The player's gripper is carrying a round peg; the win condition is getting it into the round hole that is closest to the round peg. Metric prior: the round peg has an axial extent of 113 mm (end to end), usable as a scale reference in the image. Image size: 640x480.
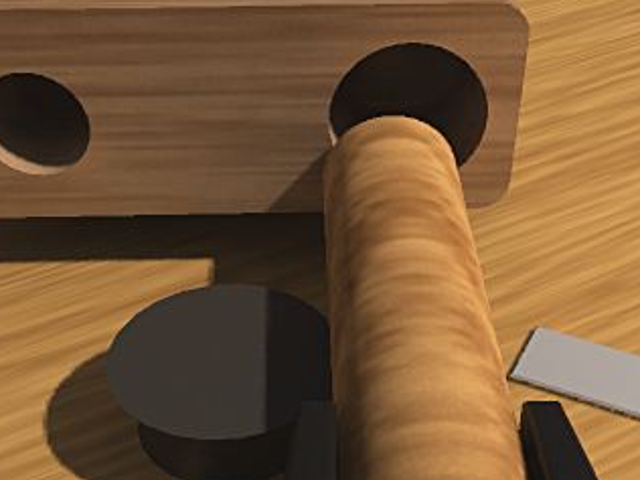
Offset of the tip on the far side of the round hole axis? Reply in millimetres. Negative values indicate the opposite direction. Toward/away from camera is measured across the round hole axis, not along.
12.2
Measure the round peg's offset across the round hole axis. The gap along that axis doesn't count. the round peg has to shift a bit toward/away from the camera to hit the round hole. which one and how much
toward, 12.2 mm
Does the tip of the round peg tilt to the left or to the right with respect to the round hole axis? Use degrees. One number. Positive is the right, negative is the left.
0
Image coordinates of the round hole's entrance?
(408, 119)
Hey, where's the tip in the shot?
(389, 176)
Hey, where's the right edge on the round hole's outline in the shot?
(487, 104)
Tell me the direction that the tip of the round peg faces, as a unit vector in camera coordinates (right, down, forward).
[-0.03, -0.67, 0.74]
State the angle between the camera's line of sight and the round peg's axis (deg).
31°
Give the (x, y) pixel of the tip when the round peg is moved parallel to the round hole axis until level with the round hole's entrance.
(389, 172)
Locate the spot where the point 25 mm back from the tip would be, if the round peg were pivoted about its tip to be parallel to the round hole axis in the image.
(398, 241)
